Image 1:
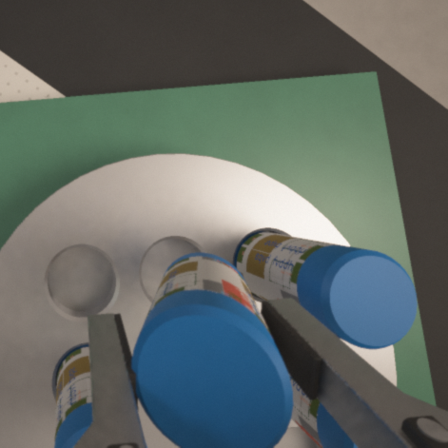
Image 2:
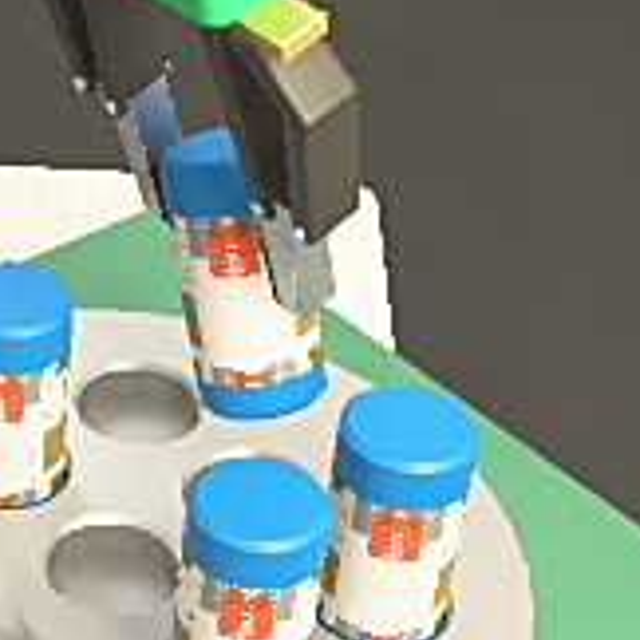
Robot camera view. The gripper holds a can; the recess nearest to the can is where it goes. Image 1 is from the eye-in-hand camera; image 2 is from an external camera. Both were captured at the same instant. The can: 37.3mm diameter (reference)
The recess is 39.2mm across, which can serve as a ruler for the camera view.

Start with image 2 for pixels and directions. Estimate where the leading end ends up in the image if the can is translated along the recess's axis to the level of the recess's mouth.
(251, 494)

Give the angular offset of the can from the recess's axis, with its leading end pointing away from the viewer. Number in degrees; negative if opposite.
-16

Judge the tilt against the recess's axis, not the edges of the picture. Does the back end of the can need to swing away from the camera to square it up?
No

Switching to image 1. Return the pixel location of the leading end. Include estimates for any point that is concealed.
(203, 293)

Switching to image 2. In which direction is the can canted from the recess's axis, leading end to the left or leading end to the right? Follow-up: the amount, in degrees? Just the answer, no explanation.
15 degrees right

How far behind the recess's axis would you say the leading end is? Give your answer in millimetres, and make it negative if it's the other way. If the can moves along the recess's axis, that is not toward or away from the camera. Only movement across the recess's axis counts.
-0.1

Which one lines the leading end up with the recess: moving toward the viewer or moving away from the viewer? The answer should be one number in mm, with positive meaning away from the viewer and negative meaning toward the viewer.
0.1

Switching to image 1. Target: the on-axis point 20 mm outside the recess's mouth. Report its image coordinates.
(189, 282)

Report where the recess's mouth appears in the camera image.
(176, 274)

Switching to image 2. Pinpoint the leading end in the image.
(264, 397)

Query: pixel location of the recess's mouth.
(251, 494)

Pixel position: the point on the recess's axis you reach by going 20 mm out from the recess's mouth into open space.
(258, 444)

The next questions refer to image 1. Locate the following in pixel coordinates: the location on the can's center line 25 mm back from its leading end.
(204, 311)

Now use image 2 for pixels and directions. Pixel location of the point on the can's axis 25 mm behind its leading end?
(251, 319)

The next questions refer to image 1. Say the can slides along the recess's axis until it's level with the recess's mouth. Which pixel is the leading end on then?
(176, 274)

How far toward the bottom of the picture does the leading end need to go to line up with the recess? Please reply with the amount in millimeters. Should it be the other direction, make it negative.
0.0

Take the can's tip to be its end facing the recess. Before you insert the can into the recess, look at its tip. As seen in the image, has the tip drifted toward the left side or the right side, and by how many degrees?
The right side, 22 degrees

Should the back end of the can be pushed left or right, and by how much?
Right, 22°
